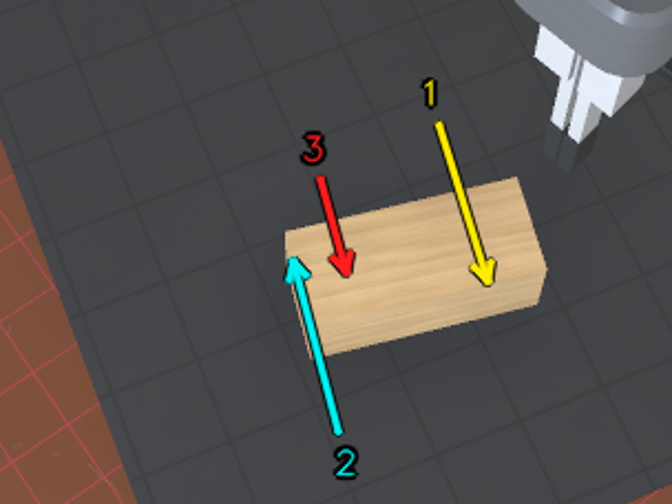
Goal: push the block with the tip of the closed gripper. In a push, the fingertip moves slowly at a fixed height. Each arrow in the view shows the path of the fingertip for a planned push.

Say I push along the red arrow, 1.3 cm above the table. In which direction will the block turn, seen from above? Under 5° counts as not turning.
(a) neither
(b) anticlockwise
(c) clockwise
b
